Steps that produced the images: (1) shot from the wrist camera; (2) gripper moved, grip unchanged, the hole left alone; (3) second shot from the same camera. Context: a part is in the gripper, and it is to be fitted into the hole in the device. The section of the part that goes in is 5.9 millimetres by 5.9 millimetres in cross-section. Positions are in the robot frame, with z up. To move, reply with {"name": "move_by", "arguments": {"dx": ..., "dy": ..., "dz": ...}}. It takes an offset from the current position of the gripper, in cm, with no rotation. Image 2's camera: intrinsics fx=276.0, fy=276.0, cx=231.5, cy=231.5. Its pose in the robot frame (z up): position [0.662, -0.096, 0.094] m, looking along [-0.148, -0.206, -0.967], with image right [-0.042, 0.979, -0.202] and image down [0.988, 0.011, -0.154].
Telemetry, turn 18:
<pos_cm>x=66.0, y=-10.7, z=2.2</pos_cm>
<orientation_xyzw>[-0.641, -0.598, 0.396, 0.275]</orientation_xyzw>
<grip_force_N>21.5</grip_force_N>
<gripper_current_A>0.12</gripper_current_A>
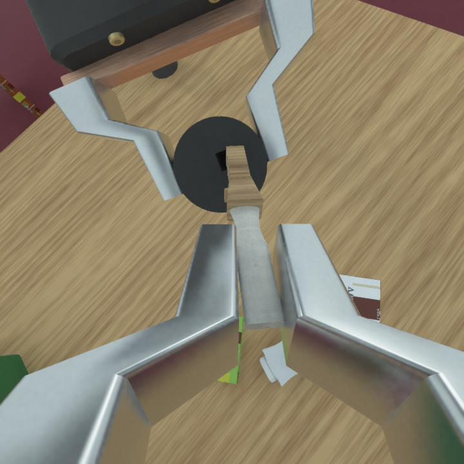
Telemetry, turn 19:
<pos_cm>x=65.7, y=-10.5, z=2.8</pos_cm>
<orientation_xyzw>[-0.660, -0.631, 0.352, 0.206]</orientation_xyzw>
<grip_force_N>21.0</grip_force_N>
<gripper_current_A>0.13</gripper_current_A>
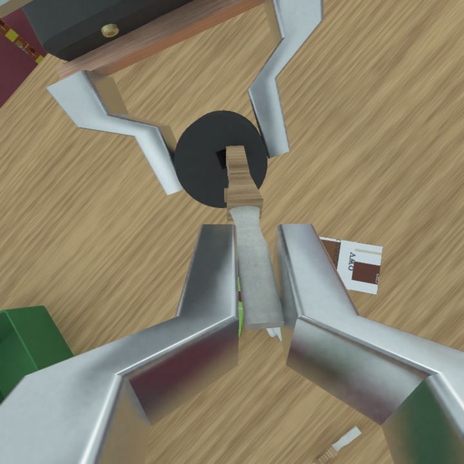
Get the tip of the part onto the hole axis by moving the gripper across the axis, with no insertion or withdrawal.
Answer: {"name": "move_by", "arguments": {"dx": 0.2, "dy": -0.3, "dz": -0.1}}
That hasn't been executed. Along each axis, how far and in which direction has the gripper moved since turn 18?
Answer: x=-0.3, y=0.2, z=0.6
